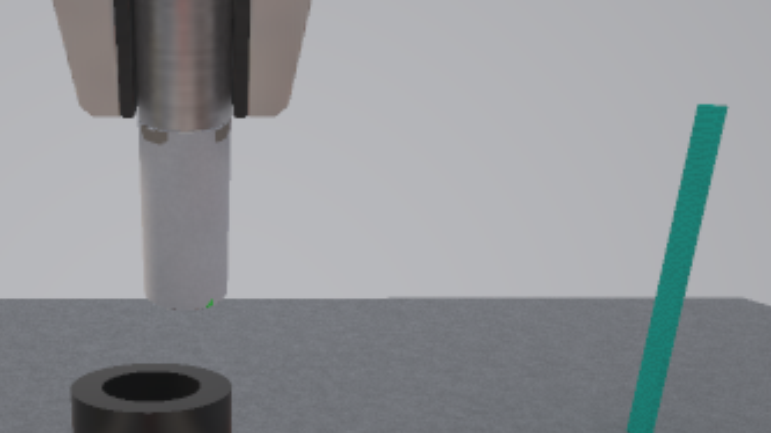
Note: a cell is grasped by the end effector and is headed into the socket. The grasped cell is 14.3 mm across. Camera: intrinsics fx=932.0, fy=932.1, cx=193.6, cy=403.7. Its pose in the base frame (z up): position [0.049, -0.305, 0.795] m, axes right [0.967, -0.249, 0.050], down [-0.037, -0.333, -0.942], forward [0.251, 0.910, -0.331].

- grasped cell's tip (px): (185, 291)
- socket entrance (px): (151, 385)
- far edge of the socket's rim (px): (152, 371)
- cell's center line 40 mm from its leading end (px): (184, 50)
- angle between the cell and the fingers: 3.8°
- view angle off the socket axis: 72.1°
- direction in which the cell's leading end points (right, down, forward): [0.00, 0.82, 0.57]
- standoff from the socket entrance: 12.4 mm
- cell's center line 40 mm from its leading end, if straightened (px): (184, 42)
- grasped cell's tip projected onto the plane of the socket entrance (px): (186, 360)

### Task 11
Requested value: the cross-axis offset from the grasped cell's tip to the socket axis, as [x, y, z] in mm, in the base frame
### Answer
[-8.9, -12.4, -0.2]

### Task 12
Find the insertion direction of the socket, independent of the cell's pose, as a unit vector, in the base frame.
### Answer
[0.05, -0.02, -1.00]

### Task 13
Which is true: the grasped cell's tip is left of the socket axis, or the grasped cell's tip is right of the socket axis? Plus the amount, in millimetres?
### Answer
right, 5.9 mm

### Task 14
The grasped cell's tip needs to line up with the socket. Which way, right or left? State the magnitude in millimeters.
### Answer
left, 5.9 mm

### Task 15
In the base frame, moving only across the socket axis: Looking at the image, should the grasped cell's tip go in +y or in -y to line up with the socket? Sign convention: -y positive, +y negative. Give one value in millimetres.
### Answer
12.4

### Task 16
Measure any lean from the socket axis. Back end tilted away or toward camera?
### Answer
toward

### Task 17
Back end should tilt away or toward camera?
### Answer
away

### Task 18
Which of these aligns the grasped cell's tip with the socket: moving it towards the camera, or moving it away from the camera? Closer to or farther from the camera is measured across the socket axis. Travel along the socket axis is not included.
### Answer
towards

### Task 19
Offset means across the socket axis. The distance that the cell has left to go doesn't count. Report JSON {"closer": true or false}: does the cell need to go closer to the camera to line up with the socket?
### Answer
{"closer": true}

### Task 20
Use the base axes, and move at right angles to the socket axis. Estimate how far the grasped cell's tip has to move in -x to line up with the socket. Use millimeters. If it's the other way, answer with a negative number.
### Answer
8.9
